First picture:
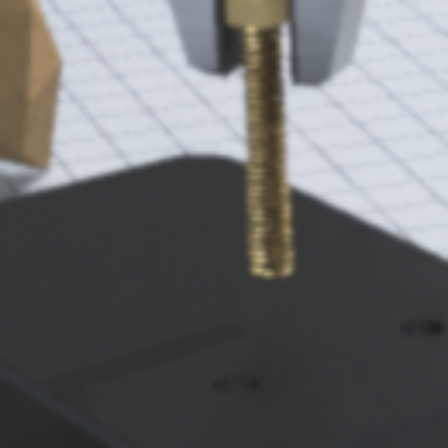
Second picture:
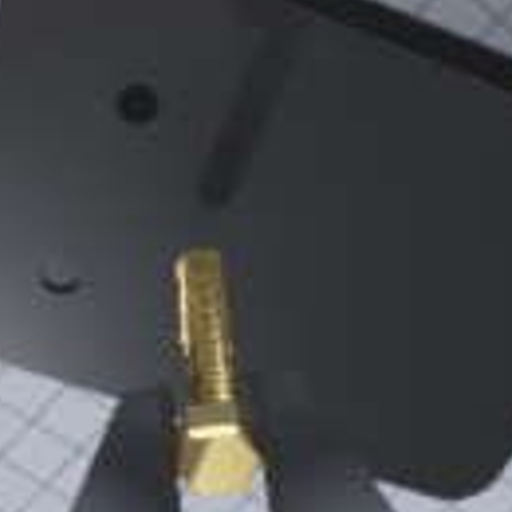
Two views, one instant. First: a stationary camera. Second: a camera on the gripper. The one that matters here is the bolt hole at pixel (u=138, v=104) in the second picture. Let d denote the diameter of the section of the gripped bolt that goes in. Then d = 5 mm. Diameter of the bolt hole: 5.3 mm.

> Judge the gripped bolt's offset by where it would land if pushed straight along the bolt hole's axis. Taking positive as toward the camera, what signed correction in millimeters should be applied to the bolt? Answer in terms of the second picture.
+19 mm

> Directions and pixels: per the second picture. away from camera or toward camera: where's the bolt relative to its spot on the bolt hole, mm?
away from camera, 19 mm

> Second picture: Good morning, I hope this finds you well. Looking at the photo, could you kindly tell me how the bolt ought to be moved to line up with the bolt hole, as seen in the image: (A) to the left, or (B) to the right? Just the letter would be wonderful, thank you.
A
